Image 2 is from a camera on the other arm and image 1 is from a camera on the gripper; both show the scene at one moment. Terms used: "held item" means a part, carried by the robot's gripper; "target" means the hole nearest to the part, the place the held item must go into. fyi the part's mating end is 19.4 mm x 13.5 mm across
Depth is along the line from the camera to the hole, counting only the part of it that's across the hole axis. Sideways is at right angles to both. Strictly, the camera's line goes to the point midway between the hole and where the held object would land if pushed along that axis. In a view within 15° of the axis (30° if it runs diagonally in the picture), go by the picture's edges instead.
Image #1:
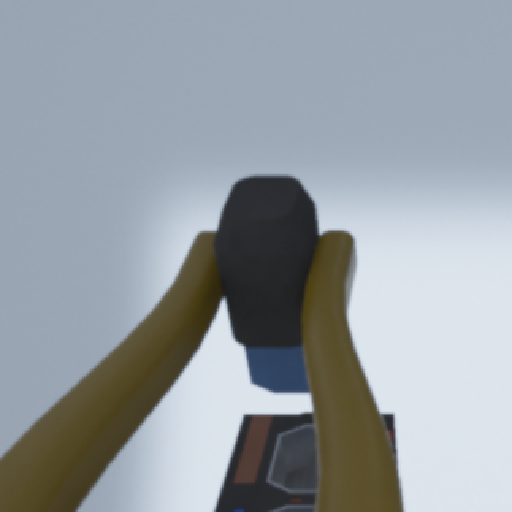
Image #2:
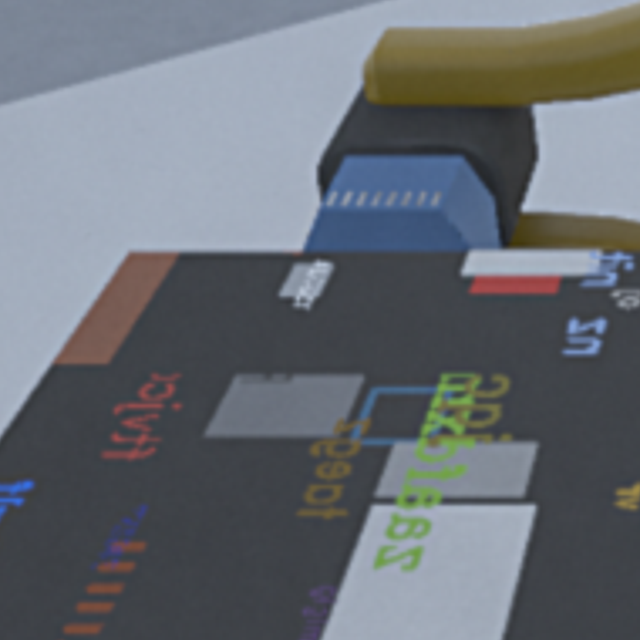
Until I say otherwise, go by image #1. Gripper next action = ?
It's lined up and straight, so push it straight in.
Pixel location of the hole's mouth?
x=304, y=457
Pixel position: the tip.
x=289, y=362
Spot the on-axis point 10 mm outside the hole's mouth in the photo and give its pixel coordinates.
x=299, y=427
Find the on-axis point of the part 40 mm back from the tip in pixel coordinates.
x=263, y=203
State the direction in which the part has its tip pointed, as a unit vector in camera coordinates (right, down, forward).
[0.00, 0.83, 0.56]
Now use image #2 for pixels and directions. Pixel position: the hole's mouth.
x=324, y=406
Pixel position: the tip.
x=389, y=262
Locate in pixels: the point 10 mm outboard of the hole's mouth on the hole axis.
x=348, y=353
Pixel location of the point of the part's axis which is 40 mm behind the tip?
x=456, y=112
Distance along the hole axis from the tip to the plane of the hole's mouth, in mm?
29 mm
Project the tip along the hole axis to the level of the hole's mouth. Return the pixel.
x=324, y=406
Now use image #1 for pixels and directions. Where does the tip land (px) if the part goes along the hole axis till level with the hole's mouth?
x=304, y=457
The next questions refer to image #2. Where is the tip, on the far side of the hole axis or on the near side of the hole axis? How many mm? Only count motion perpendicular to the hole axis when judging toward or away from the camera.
0 mm
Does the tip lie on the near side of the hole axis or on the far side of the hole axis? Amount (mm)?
0 mm
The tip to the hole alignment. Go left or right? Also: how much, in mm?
0 mm
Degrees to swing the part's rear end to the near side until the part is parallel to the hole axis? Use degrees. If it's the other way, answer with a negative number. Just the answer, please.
0
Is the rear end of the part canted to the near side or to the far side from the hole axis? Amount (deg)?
0 degrees
